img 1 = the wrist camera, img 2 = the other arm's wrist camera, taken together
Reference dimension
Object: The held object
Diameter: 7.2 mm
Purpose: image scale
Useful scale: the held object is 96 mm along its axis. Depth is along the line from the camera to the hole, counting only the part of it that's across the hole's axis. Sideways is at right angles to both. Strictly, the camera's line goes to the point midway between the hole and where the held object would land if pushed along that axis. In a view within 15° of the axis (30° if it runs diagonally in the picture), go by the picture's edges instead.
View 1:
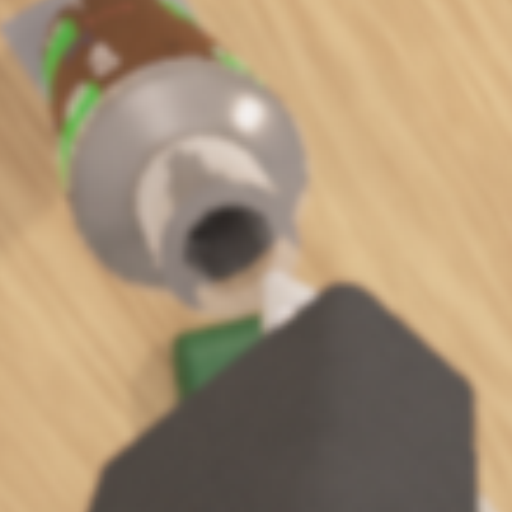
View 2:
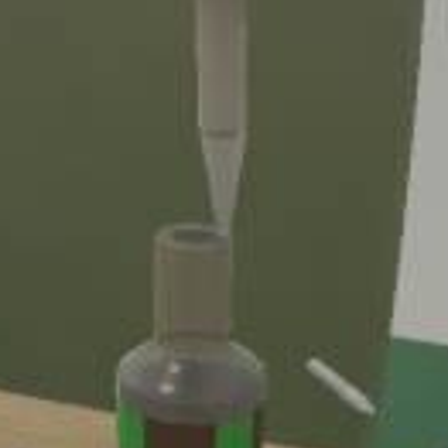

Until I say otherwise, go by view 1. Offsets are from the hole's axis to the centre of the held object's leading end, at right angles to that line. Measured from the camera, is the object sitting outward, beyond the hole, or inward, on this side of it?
Outward
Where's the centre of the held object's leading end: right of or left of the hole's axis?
right
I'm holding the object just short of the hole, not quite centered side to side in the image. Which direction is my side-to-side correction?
Leftward.
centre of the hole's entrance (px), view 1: [230, 249]
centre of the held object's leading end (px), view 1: [272, 279]
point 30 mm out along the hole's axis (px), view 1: [306, 382]
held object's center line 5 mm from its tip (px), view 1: [283, 297]
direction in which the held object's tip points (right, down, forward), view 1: [-0.31, -0.11, 0.94]
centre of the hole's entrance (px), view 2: [194, 236]
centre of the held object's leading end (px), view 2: [224, 235]
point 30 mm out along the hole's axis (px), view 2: [195, 46]
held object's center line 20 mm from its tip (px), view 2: [222, 110]
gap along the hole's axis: 0 mm
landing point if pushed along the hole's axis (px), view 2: [224, 236]
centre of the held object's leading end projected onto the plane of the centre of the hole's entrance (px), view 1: [272, 278]
